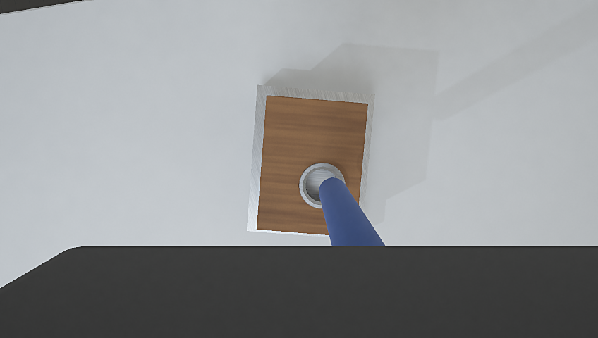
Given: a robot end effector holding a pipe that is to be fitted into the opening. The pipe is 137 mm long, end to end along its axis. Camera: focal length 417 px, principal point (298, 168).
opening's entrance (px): (322, 186)
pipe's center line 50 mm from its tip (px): (341, 211)
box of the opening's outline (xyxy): [305, 169, 338, 202]
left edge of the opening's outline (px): (305, 186)
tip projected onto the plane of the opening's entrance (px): (330, 187)
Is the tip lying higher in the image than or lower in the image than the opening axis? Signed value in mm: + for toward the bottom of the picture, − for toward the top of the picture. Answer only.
+0.9
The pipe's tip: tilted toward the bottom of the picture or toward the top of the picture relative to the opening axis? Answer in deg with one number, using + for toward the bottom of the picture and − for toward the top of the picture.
-3
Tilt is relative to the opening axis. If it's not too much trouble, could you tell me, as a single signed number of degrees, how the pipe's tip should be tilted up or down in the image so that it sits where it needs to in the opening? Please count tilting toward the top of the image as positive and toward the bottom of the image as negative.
-3°
